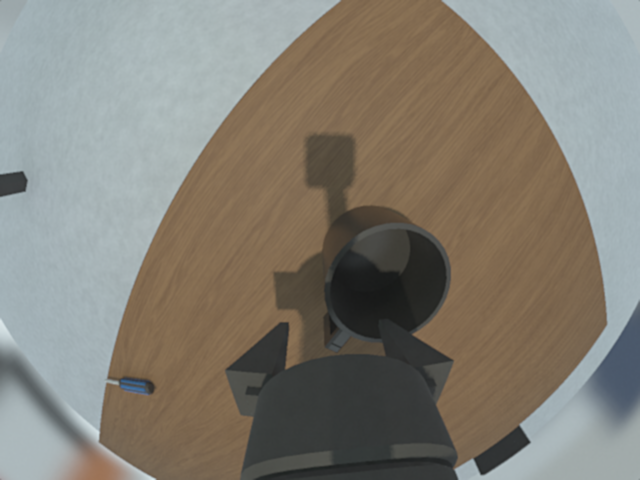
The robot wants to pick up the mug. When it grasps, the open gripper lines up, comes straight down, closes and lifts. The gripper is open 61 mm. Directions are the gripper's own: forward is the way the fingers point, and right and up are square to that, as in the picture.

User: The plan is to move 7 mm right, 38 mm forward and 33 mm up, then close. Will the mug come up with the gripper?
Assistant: Yes.

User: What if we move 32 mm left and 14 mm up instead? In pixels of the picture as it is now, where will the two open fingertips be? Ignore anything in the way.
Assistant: (240, 306) and (332, 307)

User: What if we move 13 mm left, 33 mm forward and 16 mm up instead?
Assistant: (275, 282) and (354, 281)
